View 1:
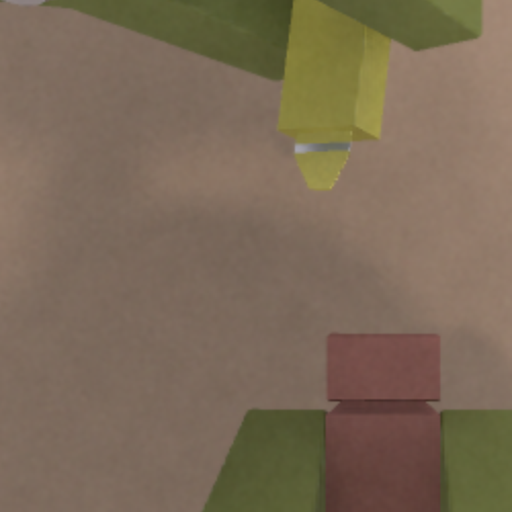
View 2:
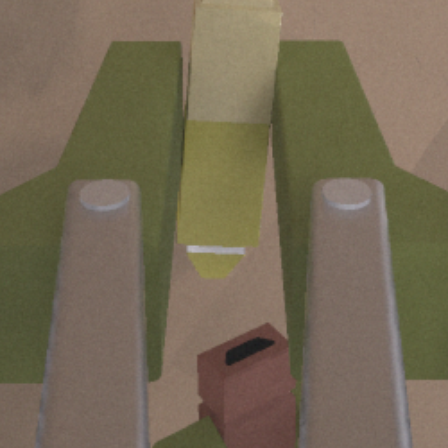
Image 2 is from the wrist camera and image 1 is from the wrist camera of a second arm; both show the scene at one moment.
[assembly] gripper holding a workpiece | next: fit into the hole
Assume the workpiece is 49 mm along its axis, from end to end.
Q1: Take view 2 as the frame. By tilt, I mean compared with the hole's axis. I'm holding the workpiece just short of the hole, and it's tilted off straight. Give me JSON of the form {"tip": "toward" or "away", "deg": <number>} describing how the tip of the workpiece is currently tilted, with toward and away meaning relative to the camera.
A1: {"tip": "toward", "deg": 3.4}
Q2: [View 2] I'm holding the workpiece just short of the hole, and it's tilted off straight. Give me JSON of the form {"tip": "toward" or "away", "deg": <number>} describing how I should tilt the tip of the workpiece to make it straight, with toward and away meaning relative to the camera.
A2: {"tip": "away", "deg": 3.4}
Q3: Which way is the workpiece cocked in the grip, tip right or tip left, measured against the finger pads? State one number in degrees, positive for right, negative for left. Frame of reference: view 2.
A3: -4.7
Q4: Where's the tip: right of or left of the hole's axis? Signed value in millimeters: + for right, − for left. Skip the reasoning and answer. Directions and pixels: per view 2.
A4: -5
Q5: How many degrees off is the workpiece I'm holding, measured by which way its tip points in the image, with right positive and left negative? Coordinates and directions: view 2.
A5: -5.2°
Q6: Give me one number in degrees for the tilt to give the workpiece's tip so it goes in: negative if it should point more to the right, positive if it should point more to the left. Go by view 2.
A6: -5.2°
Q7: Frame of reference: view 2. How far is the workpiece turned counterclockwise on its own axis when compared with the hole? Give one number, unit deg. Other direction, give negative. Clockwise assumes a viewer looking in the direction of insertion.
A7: -30.8
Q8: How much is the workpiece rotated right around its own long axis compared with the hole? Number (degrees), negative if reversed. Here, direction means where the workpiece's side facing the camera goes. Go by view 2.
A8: -30.8
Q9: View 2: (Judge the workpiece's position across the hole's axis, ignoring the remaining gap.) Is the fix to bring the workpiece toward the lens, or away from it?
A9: Away from the lens, 6 mm.
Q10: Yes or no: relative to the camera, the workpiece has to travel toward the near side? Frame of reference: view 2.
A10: No
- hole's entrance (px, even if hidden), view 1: [383, 336]
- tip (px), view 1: [321, 189]
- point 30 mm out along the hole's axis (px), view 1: [384, 86]
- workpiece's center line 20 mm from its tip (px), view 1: [341, 24]
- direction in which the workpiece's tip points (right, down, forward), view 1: [-0.11, 0.99, -0.10]
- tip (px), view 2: [212, 276]
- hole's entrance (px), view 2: [247, 349]
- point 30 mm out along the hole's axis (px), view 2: [246, 169]
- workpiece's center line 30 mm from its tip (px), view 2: [230, 71]
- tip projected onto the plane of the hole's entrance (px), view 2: [214, 378]
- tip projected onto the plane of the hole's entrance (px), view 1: [320, 333]
